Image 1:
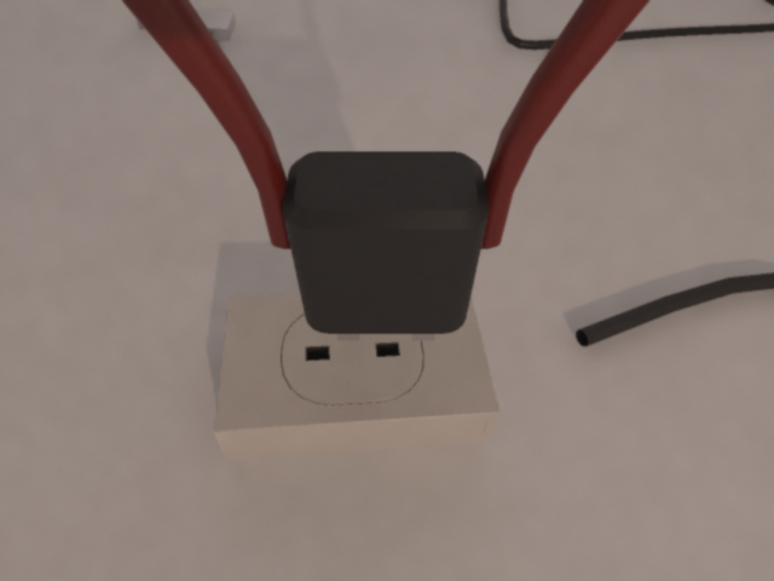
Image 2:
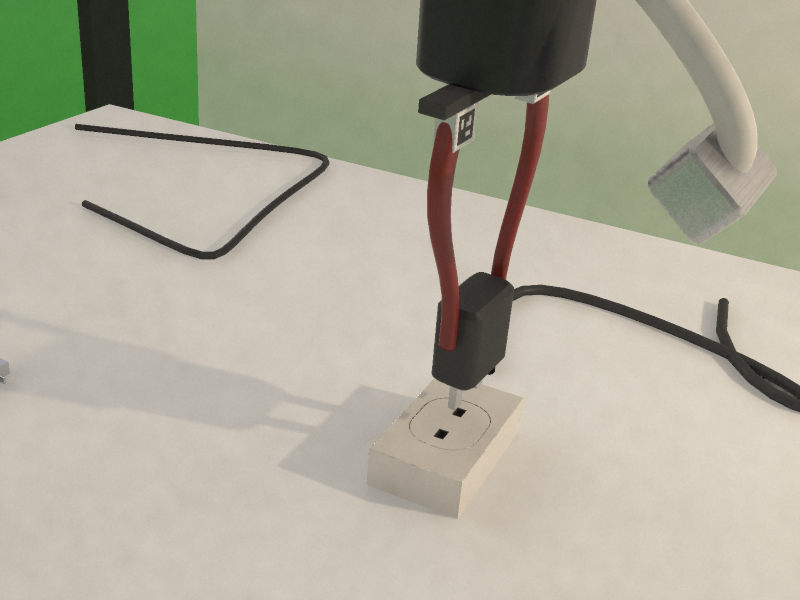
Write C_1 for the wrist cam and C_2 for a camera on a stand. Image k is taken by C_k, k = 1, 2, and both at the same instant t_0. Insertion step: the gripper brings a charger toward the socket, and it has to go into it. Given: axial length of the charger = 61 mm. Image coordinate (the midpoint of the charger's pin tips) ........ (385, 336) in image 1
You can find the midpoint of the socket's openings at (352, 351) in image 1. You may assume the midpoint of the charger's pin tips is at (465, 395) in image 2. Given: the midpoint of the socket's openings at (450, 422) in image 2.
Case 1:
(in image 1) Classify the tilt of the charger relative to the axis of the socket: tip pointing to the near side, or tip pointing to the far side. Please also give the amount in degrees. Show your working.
Tip at (385, 336)
50 mm back along its center line: (385, 215)
If it were straight, that would be at (398, 212)
The difference has a component of 3.3 px to the near side
At about 3.14 px/mm, that's 3.3 / 3.14 = 1.1 mm
Its tail end leans asin(1.1 / 50) = 1° that way, so its tip points to the far side
Final answer: far side, 1°
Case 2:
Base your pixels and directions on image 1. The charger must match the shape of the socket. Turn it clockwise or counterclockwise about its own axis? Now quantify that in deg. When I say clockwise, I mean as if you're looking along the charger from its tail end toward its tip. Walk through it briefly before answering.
Across its tip, its midline runs from (338, 336) to (433, 336)
Matched to the socket, that would run from (338, 340) to (433, 332)
So it's rolled about 6° clockwise
Final answer: counterclockwise, 6°
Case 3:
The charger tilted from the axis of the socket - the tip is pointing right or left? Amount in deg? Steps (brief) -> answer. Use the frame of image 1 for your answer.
Tip at (385, 336)
50 mm back along its center line: (385, 215)
If it were straight, that would be at (398, 212)
The difference has a component of 13.0 px left
At about 4.5 px/mm, that's 13.0 / 4.5 = 2.9 mm
Its tail end leans asin(2.9 / 50) = 3° that way, so its tip points right
Final answer: right, 3°
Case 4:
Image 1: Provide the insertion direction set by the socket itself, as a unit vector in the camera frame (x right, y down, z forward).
[-0.06, 0.63, 0.78]
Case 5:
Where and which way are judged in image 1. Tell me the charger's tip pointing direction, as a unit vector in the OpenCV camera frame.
[0.00, 0.61, 0.79]
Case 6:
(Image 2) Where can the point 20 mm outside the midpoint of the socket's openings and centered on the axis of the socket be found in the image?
(454, 389)
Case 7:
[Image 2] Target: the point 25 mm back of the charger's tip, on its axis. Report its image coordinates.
(469, 354)
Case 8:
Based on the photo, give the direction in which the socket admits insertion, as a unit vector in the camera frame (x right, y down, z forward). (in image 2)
[-0.07, 0.88, 0.47]
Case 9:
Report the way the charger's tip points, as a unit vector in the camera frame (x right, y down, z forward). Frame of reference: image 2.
[-0.06, 0.85, 0.52]
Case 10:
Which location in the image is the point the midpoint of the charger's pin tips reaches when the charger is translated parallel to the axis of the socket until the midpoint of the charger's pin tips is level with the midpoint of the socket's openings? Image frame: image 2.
(462, 415)
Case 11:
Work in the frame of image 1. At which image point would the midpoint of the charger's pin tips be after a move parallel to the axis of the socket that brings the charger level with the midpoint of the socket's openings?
(383, 356)
